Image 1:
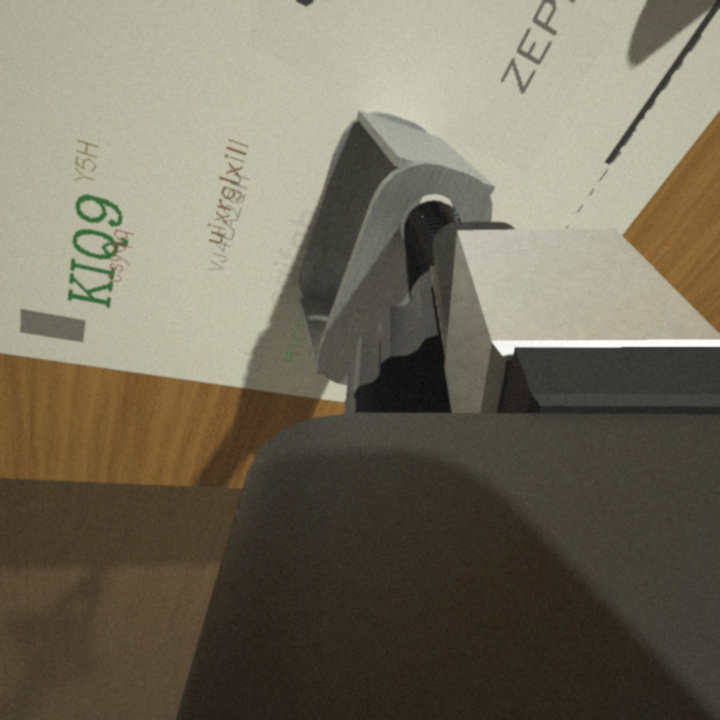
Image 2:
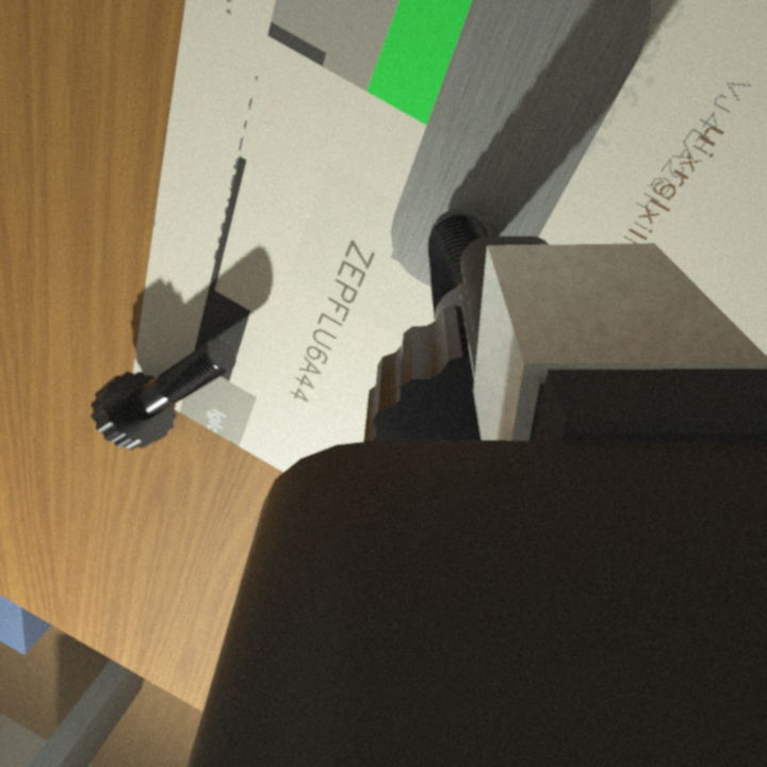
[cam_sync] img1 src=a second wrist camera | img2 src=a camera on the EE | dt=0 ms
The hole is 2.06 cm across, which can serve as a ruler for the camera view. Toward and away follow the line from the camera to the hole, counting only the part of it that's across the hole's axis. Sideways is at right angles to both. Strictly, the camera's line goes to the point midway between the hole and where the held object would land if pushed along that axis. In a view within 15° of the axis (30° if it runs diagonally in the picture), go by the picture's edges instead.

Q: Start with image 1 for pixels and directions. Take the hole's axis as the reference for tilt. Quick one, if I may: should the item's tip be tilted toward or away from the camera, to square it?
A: Toward
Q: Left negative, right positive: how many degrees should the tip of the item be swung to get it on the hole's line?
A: -9°
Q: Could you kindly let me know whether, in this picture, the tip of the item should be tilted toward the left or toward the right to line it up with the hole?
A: The tip should be tilted toward the left.
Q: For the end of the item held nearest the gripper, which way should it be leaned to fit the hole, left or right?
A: right
